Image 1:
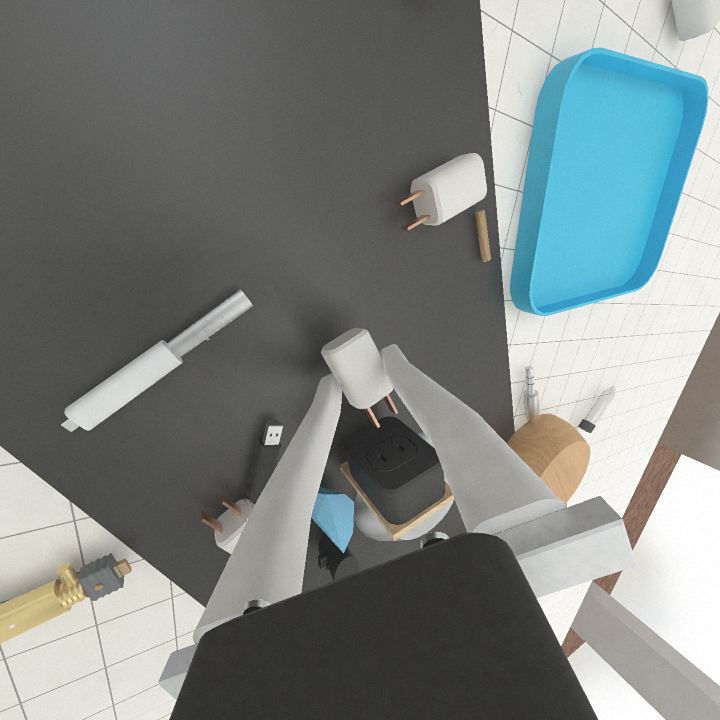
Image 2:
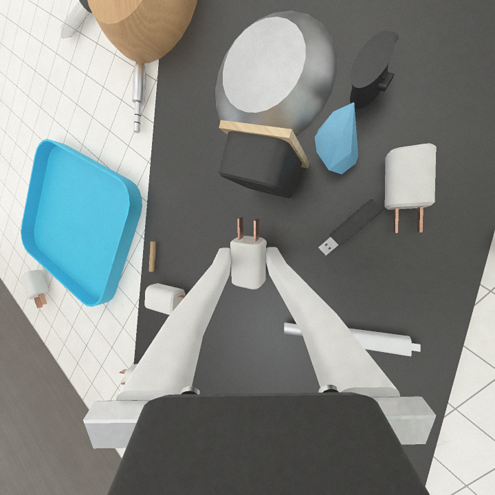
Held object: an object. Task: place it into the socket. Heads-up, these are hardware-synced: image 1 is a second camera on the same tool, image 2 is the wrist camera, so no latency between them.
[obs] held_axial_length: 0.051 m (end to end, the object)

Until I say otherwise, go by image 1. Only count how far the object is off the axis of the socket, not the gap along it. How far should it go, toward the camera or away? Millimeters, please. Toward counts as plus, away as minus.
+2.7 mm

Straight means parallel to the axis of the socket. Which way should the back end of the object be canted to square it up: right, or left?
It should be canted right.

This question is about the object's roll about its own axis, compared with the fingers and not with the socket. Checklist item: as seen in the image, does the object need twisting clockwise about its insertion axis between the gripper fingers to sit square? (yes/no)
Yes

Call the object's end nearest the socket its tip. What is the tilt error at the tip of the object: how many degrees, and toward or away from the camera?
9° toward the camera
